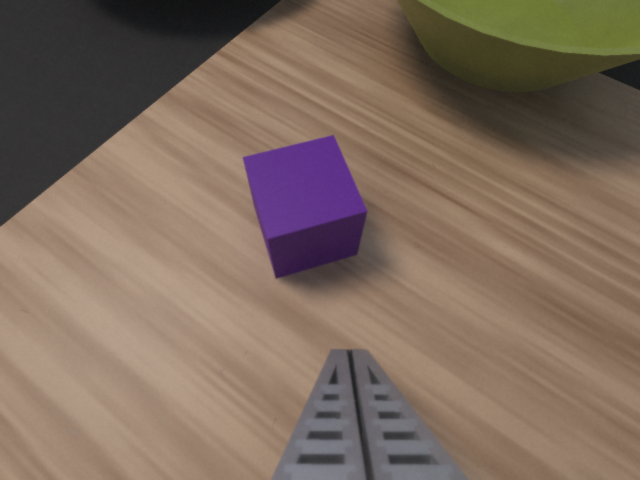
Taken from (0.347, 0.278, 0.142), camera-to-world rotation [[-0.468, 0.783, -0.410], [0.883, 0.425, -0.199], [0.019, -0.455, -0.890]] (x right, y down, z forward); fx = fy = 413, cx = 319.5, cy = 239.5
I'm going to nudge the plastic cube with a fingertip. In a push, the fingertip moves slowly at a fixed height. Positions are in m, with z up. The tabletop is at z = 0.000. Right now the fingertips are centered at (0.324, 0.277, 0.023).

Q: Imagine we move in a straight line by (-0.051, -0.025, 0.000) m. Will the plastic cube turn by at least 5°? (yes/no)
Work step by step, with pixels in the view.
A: The push goes from (348, 369) to (347, 198).
In the view, it goes mostly up.
The center of mass is at (303, 209). Projected to the push's height, it's at (303, 198).
The push's line passes right of the center of mass.
Pushing up, right of the center of mass, turns it counterclockwise.
Answer: yes

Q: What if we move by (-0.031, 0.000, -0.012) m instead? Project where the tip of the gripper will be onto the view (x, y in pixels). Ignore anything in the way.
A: (385, 291)
